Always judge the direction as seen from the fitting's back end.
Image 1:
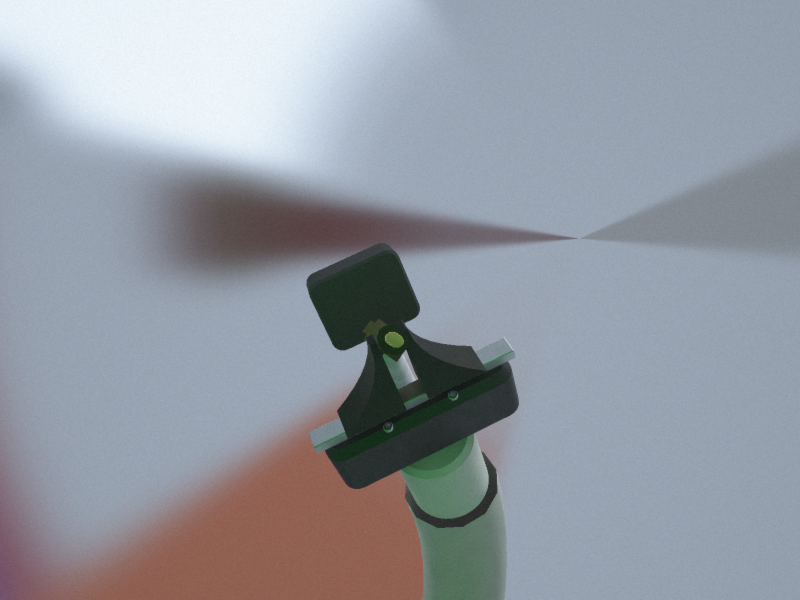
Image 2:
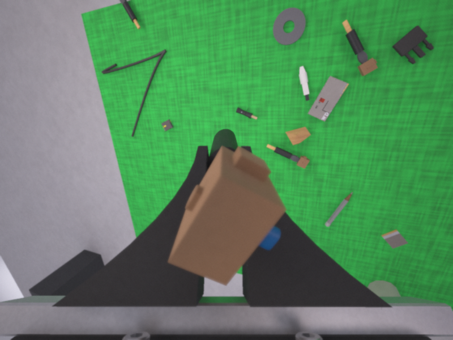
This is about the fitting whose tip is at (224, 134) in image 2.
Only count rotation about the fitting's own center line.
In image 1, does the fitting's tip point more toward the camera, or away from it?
toward
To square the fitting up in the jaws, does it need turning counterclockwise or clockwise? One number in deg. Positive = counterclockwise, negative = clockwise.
29.0
